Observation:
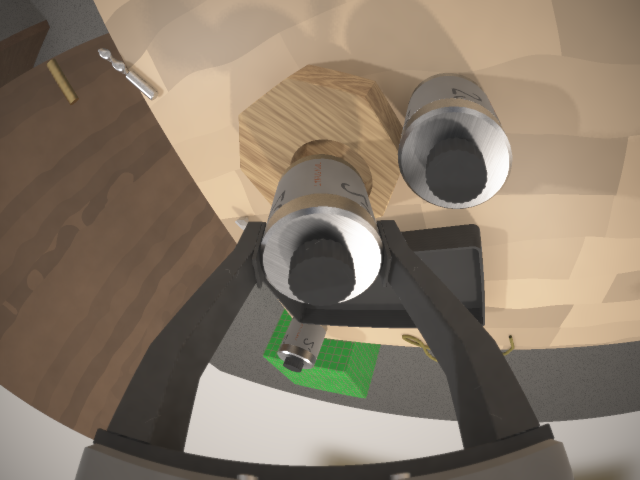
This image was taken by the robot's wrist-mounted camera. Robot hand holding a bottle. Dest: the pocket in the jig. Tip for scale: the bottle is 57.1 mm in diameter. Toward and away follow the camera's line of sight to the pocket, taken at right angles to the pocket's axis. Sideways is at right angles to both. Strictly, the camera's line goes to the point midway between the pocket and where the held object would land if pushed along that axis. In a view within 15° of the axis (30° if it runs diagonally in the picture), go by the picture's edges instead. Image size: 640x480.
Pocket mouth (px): [329, 177]
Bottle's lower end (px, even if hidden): [321, 195]
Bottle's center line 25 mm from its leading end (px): [321, 214]
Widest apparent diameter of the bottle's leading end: 81 px
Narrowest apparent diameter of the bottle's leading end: 73 px
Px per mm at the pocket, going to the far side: 1.1
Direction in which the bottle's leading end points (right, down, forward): [0.00, -0.57, 0.82]
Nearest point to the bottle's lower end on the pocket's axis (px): [321, 193]
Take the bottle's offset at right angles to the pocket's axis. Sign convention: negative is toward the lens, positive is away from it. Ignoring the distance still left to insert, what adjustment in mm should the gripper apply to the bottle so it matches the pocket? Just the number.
-2
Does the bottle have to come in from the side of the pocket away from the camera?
Yes
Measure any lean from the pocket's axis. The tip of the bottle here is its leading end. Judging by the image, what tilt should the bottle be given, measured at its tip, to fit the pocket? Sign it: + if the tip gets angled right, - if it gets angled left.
12°
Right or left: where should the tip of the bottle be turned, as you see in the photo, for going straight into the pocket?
right
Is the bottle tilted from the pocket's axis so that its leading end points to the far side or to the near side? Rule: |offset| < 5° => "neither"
Far side
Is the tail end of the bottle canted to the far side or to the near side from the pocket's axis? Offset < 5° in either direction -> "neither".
Near side
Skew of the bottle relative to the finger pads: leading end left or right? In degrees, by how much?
0°
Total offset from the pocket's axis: 2 mm
